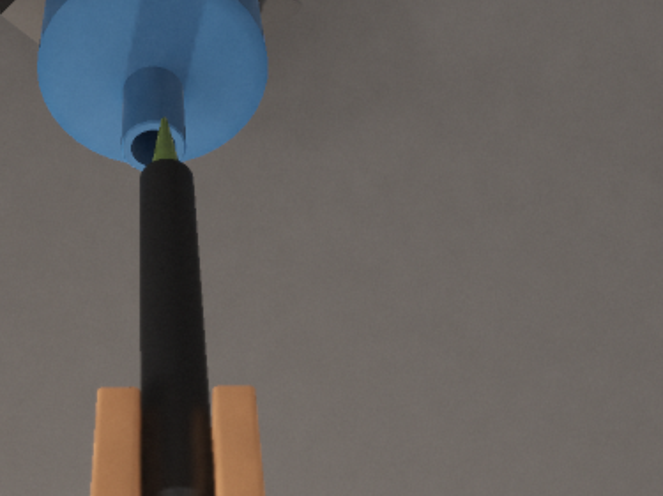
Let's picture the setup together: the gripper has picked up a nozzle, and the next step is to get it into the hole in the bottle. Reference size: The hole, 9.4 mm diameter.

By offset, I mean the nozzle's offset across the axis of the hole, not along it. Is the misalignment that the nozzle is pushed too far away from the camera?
No
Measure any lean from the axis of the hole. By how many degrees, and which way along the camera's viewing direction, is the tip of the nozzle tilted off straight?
2° away from the camera
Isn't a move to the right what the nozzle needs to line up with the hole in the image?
No
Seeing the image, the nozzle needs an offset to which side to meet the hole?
The left
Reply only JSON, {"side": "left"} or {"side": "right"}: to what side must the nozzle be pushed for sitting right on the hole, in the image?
{"side": "left"}
